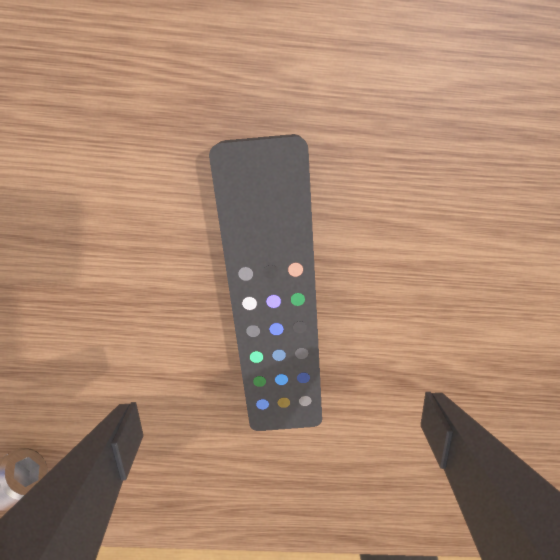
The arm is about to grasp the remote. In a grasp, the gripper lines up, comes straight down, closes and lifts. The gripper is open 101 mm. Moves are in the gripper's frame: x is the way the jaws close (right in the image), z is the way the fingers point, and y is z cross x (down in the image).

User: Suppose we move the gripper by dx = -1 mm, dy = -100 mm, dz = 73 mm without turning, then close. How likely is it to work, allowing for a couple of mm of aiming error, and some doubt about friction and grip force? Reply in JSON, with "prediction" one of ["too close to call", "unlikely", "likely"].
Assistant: {"prediction": "unlikely"}
